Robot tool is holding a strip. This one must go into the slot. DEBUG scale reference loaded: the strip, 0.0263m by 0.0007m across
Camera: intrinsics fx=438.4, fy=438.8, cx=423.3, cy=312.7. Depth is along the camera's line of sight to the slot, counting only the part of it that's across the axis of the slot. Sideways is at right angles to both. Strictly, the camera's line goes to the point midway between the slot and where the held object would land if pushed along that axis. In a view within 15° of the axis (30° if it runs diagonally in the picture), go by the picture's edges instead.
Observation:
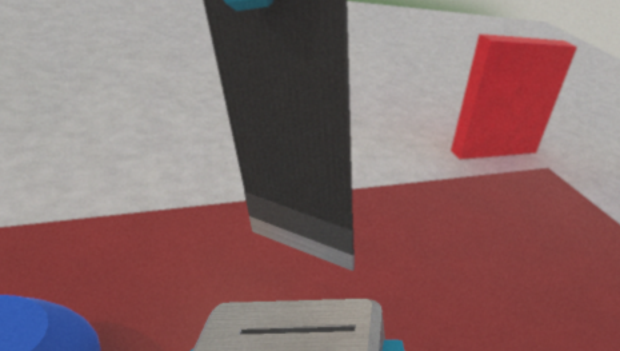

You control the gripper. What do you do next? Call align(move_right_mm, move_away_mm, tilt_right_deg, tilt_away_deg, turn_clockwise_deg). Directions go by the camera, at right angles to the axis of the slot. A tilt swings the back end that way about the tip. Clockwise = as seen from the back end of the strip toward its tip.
align(-6.0, -4.1, -6, 2, -26)
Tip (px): (302, 249)
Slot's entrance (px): (297, 329)
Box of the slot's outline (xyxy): [239, 325, 354, 333]
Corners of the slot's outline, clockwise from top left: (241, 328), (354, 325), (354, 330), (239, 333)
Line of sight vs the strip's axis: 54°
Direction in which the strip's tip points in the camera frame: [-0.09, 0.71, 0.70]
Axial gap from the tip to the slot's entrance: 18.8 mm
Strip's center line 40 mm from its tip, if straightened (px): (245, 38)
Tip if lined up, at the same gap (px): (276, 267)
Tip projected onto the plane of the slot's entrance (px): (318, 311)
